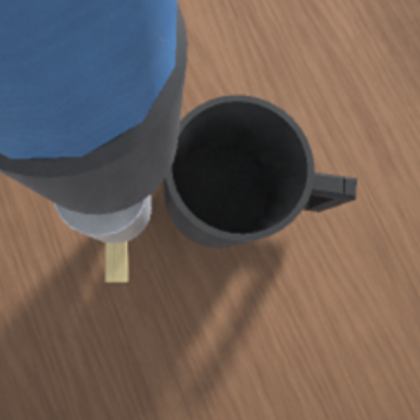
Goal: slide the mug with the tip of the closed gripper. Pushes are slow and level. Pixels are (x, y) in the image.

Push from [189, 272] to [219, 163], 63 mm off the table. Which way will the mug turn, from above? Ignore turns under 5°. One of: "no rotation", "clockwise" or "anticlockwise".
clockwise

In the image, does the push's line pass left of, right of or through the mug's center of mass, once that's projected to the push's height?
Left of it

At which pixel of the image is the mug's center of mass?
[235, 185]

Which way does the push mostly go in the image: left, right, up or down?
up
